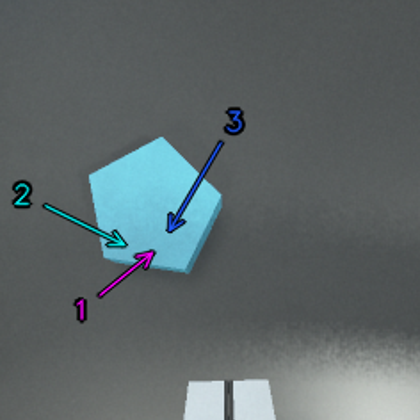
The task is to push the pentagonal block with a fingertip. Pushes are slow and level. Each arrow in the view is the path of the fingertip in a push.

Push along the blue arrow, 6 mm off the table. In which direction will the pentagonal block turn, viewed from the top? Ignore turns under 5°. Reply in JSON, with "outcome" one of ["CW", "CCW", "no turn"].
{"outcome": "CW"}
